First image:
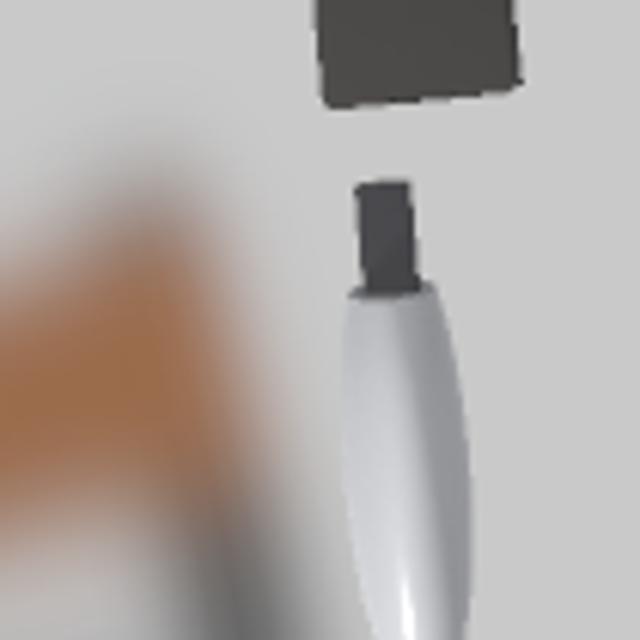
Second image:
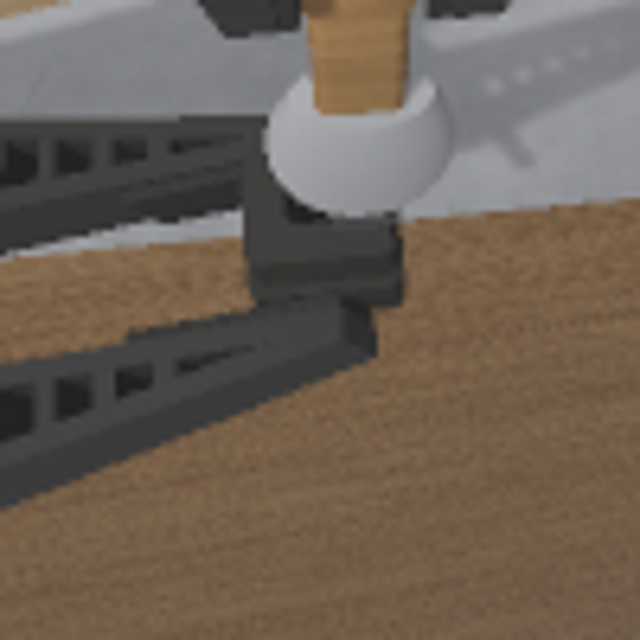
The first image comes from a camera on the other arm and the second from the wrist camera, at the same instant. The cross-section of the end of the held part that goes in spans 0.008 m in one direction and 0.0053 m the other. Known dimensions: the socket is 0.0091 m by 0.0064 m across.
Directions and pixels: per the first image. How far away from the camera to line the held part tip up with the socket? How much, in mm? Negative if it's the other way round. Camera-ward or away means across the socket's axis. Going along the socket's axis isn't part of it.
-6.4

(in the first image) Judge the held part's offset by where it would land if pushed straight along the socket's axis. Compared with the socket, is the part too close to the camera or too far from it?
Too far

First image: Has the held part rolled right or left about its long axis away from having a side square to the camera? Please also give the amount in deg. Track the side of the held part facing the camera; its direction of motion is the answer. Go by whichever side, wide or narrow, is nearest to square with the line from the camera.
Can't tell exactly from this view: probably between 20° left and 14° right. A closer look or another angle would help.

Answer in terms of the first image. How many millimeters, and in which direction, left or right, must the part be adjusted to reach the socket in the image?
4.3 mm, right

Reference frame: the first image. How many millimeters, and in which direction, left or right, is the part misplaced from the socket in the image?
4.3 mm, left

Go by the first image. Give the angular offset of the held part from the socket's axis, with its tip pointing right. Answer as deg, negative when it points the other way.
+1

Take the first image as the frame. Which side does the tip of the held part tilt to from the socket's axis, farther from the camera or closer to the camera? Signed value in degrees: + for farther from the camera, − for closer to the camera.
-2
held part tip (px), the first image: (382, 182)
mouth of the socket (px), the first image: (421, 97)
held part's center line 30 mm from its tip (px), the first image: (410, 514)
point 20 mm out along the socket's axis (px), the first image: (444, 324)
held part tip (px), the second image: (363, 208)
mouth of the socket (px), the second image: (316, 199)
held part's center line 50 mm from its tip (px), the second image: (359, 59)
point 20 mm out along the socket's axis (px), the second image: (306, 148)
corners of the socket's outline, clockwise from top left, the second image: (282, 180), (347, 174), (351, 218), (285, 224)
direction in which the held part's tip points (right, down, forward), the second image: [0.03, 0.43, 0.90]
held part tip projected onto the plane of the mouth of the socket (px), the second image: (365, 225)
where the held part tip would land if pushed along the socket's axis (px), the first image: (375, 105)
